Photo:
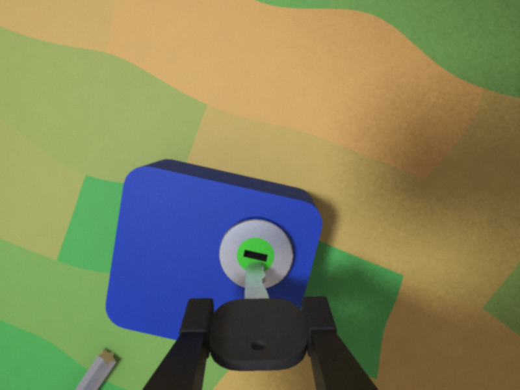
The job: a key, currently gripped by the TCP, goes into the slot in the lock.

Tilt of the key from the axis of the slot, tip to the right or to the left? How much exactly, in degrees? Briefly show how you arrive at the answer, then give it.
Tip at (257, 264)
50 mm back along its center line: (258, 359)
If it were straight, that would be at (247, 338)
The difference has a component of 13.6 px to the right
At about 3.89 px/mm, that's 13.6 / 3.89 = 3.5 mm
Its rear end leans asin(3.5 / 50) = 4° that way, so its tip points to the left
Answer: 4 deg left
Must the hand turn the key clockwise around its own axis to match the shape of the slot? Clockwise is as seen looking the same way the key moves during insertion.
Yes
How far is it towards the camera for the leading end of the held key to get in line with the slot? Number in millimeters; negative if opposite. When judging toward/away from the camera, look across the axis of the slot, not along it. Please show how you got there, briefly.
Tip at (257, 264), slot at (255, 255)
Gap along the axis ≈ 0.4 mm
Pushed straight in, it lands at (257, 264)
Its miss has a component of 8.6 px further from the camera
Scale that way ≈ 2.44 px/mm
Offset = 8.6 / 2.44 = 3.5 mm
Answer: 3.5
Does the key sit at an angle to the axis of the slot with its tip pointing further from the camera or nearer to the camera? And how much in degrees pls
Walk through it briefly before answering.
Tip at (257, 264)
50 mm back along its center line: (258, 359)
If it were straight, that would be at (247, 338)
The difference has a component of 21.0 px further from the camera
At about 3.51 px/mm, that's 21.0 / 3.51 = 6.0 mm
Its rear end leans asin(6.0 / 50) = 7° that way, so its tip points nearer to the camera
Answer: 7 deg nearer
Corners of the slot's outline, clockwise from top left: (244, 249), (268, 254), (266, 261), (243, 256)
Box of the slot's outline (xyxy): [243, 249, 268, 261]
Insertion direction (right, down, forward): [0.04, -0.19, 0.98]
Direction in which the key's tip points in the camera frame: [-0.01, -0.31, 0.95]
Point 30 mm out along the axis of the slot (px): (250, 289)
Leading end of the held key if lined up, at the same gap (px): (255, 256)
